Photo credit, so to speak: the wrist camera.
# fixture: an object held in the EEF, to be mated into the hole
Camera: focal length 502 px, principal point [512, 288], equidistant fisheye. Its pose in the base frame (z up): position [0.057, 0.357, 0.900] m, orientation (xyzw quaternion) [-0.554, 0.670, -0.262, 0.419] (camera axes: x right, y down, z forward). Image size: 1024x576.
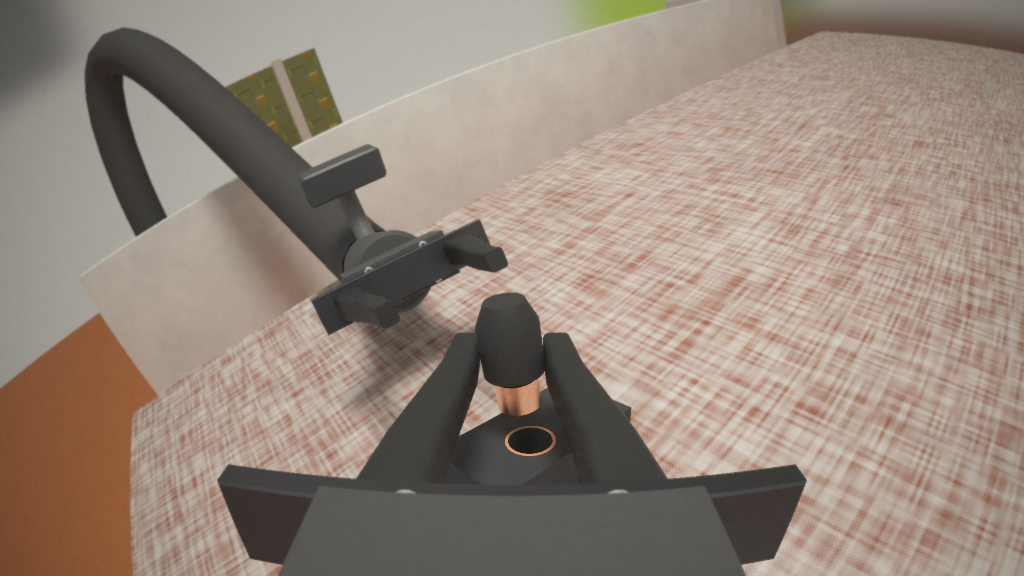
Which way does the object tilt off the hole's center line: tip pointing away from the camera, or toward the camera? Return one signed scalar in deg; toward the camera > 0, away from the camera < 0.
-1
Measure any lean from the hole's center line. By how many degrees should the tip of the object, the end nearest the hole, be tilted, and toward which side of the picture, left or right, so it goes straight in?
5° to the left
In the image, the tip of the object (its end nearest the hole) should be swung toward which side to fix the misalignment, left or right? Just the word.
left
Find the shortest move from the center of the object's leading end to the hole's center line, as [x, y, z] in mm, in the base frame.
[-3.7, -2.7, 0.2]
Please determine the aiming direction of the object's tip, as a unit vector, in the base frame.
[-0.20, 0.14, -0.97]
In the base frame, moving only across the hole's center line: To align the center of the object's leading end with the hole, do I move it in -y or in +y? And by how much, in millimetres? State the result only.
2.7 mm -y
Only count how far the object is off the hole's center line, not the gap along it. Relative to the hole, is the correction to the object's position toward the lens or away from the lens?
Toward the lens
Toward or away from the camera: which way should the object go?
Toward the camera
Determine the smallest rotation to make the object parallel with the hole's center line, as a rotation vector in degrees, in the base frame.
[5, 1, -1]
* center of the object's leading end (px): [520, 408]
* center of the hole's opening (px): [530, 440]
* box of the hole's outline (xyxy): [508, 427, 552, 454]
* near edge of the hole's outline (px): [531, 454]
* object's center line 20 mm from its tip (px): [511, 353]
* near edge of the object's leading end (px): [520, 417]
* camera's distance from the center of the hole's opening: 16.2 cm
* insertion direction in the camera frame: [0.05, 0.94, 0.33]
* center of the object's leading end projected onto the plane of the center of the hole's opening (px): [521, 433]
